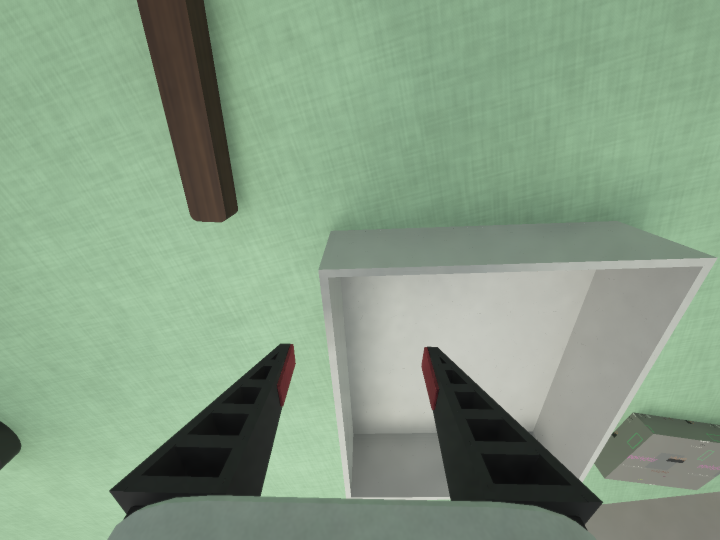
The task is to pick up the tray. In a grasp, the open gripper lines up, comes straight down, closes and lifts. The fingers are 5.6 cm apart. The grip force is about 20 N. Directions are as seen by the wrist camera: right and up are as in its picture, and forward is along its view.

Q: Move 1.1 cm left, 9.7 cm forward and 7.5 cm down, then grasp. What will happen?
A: It's held firmly, and lifts cleanly.

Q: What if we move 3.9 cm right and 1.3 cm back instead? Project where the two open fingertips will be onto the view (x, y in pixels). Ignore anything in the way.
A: (386, 364) and (529, 367)

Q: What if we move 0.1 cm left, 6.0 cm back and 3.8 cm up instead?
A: (226, 265) and (476, 270)
